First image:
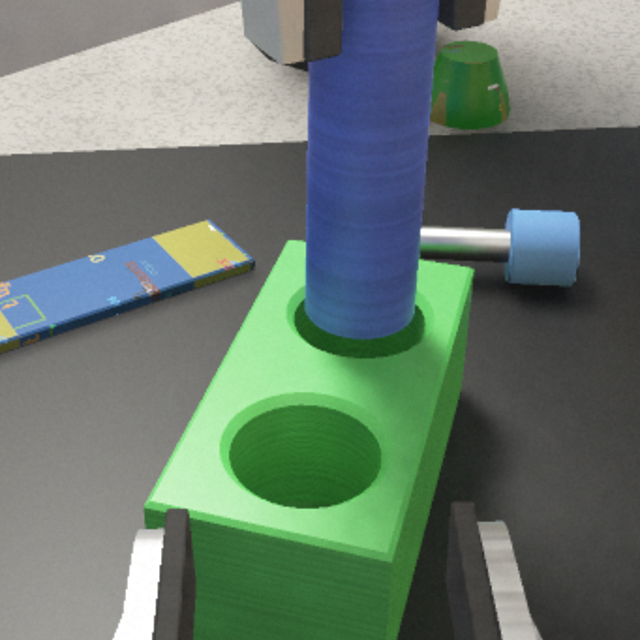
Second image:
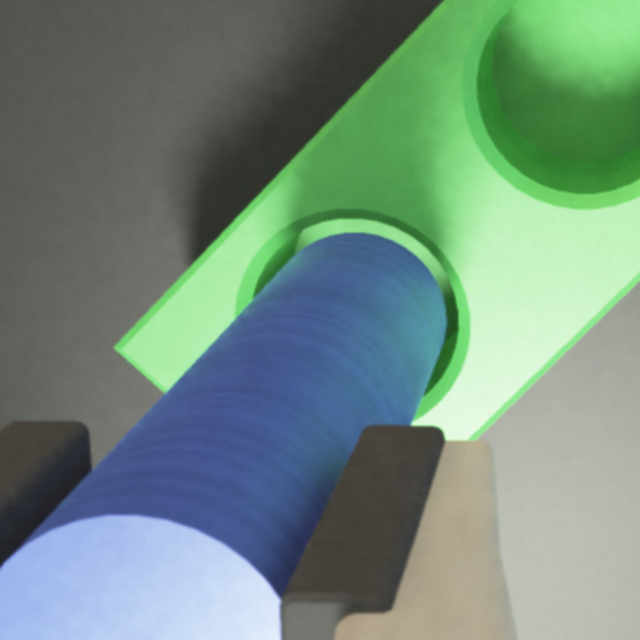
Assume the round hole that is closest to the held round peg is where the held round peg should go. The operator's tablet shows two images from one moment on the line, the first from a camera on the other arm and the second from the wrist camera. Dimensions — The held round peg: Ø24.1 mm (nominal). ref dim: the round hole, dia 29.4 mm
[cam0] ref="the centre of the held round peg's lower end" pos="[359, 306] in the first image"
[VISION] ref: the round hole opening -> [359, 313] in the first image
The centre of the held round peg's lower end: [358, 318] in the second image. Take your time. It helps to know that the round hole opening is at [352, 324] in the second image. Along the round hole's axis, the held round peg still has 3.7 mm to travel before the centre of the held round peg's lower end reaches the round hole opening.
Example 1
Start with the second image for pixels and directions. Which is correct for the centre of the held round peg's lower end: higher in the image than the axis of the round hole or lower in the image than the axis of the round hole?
higher

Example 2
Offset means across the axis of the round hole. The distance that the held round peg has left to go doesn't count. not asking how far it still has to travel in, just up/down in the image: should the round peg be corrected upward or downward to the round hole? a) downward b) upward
a
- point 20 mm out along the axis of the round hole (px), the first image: [363, 236]
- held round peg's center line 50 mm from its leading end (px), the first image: [369, 97]
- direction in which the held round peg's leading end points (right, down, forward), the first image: [0.01, 0.85, 0.53]
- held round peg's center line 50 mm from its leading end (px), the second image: [270, 458]
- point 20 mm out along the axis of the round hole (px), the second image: [323, 370]
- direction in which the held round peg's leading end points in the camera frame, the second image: [0.01, -0.21, 0.98]
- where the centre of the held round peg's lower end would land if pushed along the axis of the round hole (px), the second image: [362, 310]
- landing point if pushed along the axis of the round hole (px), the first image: [358, 319]

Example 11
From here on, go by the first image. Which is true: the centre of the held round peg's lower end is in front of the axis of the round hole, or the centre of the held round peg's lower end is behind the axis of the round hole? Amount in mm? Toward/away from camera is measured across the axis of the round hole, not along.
in front, 2 mm

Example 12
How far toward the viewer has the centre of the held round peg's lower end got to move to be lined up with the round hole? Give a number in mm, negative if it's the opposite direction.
-2
